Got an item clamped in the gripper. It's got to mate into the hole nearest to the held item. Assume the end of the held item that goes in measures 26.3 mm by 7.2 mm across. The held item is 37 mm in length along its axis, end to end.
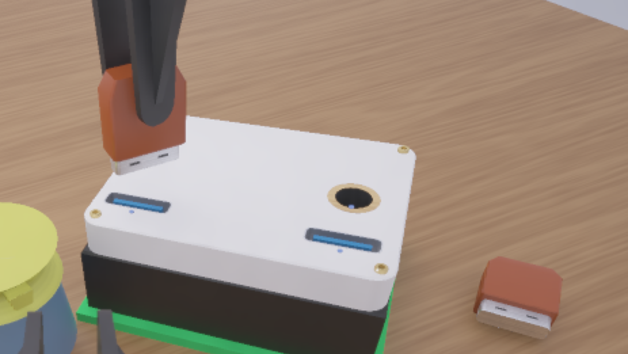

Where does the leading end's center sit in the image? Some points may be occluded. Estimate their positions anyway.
(145, 163)
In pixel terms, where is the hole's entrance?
(137, 202)
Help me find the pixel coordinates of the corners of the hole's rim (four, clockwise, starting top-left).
(110, 191), (172, 202), (166, 214), (103, 202)
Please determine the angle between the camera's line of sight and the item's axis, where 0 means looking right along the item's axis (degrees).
58°
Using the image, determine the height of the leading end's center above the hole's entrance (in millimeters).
19.1 mm
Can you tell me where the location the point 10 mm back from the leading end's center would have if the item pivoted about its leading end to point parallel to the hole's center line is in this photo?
(144, 139)
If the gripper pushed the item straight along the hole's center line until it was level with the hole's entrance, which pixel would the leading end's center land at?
(147, 204)
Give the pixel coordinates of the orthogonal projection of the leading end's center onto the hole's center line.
(135, 161)
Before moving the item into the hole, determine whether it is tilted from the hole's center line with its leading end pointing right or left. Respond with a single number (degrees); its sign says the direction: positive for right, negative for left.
0
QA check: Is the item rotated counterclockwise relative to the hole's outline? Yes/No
Yes
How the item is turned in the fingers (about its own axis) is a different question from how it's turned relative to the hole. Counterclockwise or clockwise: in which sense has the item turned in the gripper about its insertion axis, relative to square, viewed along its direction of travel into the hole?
Clockwise
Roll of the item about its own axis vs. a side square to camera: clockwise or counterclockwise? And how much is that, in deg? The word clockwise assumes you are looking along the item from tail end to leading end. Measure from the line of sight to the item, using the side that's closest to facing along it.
Counterclockwise, 22°
